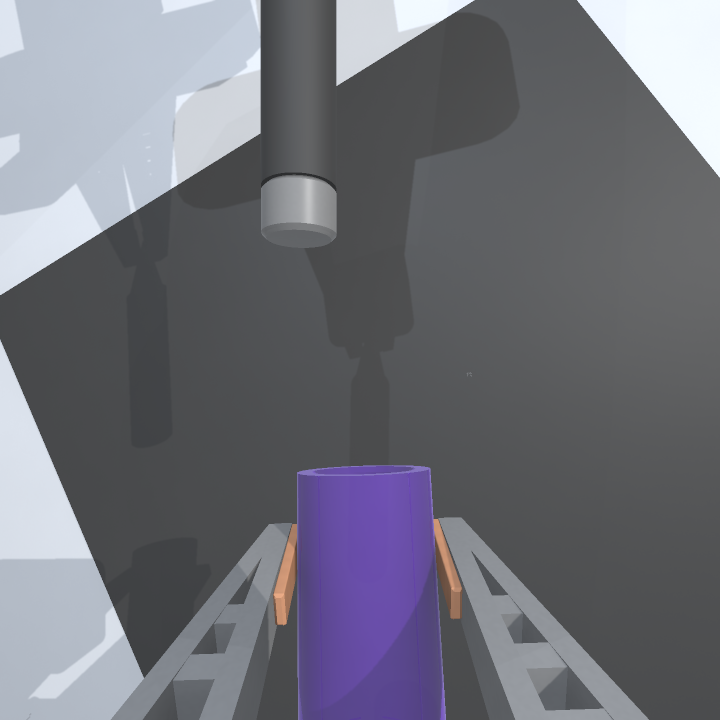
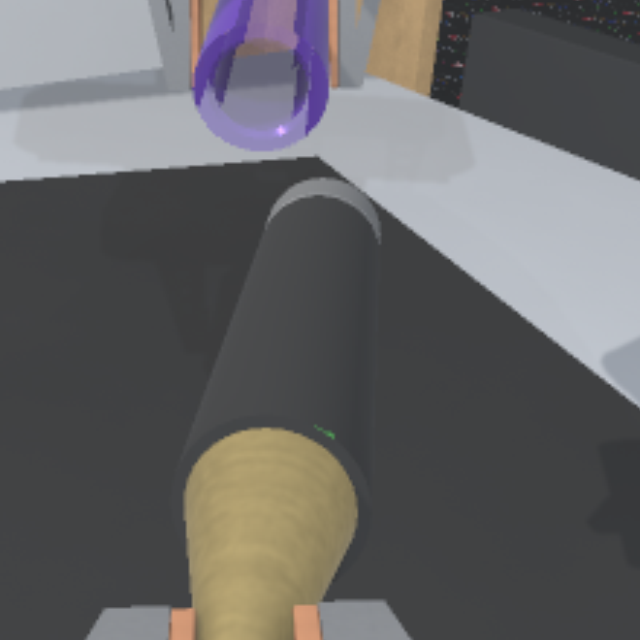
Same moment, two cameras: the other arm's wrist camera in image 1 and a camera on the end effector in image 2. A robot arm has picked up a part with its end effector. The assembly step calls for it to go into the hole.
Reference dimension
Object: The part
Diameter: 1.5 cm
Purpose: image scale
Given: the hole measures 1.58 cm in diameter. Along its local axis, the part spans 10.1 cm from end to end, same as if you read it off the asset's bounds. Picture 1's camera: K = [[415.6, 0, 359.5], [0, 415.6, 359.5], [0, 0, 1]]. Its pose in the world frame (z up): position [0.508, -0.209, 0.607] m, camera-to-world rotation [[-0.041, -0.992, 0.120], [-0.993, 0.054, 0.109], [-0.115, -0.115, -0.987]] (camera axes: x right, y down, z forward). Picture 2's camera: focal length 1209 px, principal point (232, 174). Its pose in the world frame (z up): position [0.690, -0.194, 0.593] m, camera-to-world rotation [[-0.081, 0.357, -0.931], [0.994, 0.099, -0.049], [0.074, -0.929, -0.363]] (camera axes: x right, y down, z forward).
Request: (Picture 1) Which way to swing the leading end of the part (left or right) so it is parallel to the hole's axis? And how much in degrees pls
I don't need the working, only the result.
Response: 1° right
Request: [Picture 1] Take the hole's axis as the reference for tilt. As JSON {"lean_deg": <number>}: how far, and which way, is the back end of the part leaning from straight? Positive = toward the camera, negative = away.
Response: {"lean_deg": 11}
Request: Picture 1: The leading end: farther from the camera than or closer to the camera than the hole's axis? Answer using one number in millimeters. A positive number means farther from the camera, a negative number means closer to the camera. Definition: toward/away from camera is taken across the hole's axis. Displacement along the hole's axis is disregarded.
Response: 4.1
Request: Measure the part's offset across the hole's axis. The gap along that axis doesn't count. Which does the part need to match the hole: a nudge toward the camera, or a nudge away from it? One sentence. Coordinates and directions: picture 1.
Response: It needs a nudge toward the camera.
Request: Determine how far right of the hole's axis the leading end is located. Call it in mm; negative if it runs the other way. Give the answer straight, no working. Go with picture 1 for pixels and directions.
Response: -11.0
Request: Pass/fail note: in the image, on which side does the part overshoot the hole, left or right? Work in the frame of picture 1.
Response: Left
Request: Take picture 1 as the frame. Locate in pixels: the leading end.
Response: (299, 239)
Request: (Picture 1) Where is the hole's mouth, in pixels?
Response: (363, 469)
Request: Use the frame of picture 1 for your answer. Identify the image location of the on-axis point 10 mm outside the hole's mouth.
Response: (361, 411)
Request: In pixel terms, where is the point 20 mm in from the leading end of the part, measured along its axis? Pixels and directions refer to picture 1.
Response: (299, 139)
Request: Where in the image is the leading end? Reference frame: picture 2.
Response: (323, 230)
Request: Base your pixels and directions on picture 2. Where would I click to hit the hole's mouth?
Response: (260, 89)
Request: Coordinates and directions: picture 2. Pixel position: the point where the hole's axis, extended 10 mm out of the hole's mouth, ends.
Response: (256, 111)
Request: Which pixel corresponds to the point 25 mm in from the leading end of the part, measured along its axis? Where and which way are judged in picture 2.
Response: (312, 291)
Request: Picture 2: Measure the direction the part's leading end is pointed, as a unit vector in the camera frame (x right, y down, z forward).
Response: [0.13, -0.23, 0.96]
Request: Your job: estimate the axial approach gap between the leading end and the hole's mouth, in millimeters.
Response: 44.9
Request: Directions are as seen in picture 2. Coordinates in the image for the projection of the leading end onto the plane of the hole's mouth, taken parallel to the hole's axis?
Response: (328, 106)
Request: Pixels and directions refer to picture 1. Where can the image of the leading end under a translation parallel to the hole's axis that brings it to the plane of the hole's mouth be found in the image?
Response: (300, 470)
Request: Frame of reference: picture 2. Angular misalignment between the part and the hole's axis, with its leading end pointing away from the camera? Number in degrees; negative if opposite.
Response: 11
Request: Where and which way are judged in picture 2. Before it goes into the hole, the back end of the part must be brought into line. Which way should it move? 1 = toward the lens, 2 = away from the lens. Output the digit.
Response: 2
